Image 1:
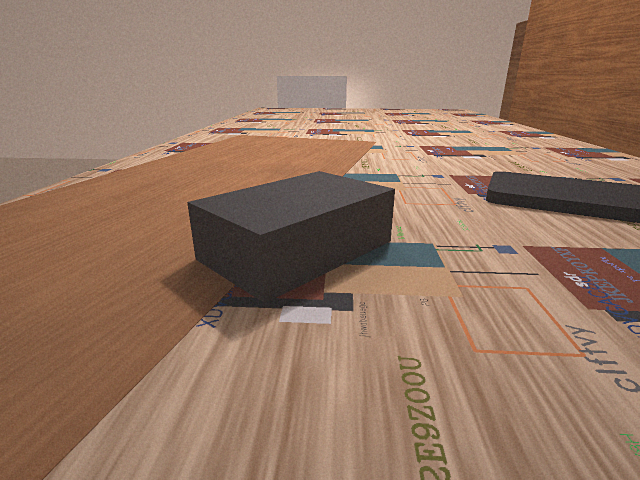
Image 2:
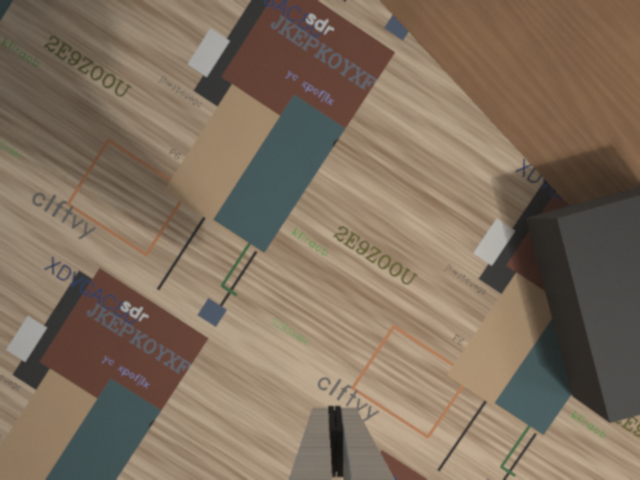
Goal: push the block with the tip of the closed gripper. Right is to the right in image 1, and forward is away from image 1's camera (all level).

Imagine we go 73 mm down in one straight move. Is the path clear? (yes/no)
yes
